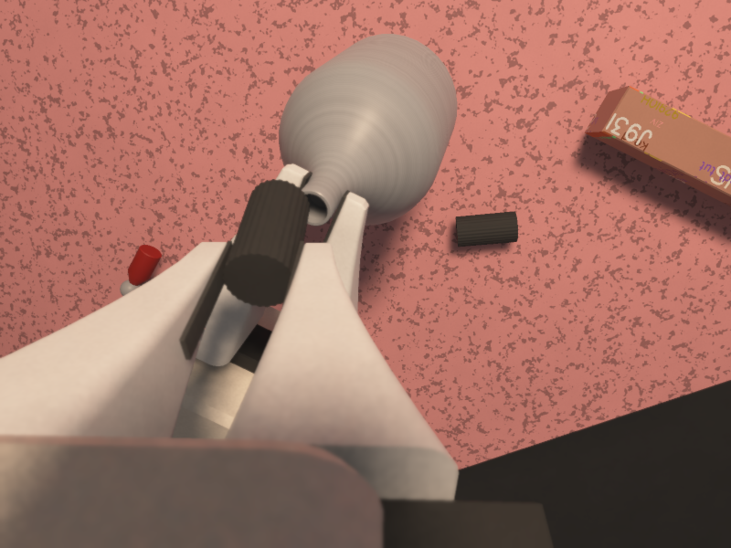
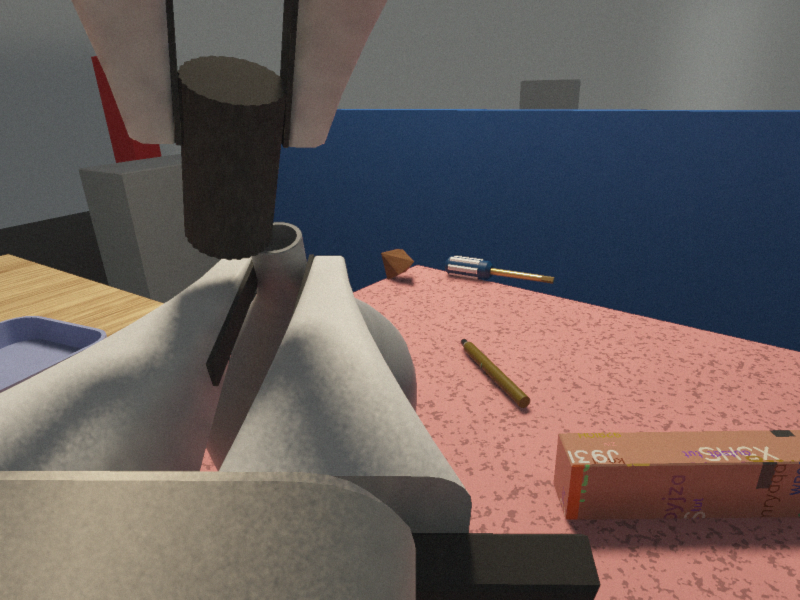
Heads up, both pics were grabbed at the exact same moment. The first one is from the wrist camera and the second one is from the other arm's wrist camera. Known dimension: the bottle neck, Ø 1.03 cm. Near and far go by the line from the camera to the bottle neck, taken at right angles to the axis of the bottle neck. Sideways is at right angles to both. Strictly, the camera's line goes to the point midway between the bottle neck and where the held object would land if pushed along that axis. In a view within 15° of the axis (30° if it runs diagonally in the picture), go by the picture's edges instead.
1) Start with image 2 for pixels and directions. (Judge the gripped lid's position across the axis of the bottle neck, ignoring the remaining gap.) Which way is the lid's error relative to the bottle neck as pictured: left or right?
Left

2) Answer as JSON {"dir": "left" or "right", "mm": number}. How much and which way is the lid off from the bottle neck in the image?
{"dir": "left", "mm": 7.9}

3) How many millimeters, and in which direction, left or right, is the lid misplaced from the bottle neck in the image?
7.9 mm, left

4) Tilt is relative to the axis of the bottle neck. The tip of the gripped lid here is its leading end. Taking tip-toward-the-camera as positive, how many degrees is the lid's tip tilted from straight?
-6 degrees

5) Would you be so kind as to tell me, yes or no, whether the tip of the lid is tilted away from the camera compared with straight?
Yes

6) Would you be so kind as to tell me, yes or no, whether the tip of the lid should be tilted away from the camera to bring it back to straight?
No

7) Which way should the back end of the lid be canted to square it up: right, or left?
It should be canted left.
